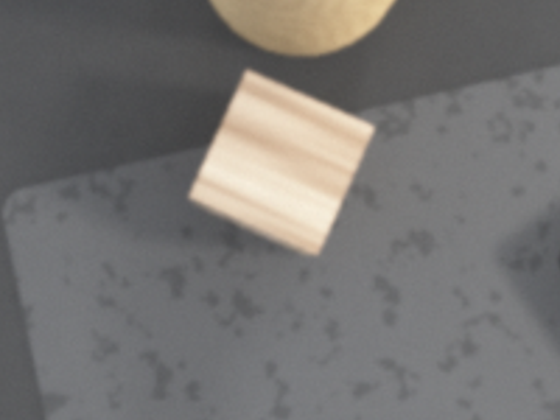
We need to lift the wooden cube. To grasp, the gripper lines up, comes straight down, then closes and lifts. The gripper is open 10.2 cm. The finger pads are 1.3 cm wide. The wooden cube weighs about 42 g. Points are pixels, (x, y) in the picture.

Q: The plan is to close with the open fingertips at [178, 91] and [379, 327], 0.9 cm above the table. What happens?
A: It's held firmly, and lifts cleanly.
